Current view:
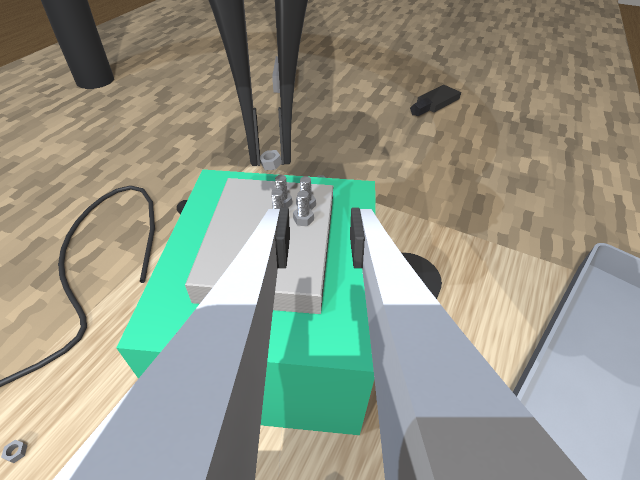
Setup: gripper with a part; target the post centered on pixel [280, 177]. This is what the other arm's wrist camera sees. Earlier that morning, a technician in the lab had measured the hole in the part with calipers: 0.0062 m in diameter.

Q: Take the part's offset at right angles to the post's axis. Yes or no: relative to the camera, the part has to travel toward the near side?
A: No

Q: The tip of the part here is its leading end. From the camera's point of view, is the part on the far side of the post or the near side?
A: The near side

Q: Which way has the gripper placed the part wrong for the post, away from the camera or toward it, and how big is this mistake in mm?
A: Toward the camera, 1.5 mm.

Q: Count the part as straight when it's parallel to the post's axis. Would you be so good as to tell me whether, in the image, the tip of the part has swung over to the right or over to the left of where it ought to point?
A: It has swung 10.6° over to the right.

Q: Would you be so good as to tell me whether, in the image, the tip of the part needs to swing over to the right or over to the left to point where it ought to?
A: It needs to swing 10.6° over to the left.

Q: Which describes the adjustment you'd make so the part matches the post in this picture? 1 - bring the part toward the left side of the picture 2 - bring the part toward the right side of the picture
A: 2

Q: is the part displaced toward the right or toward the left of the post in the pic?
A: toward the left

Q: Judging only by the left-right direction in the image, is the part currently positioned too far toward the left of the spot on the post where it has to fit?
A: Yes
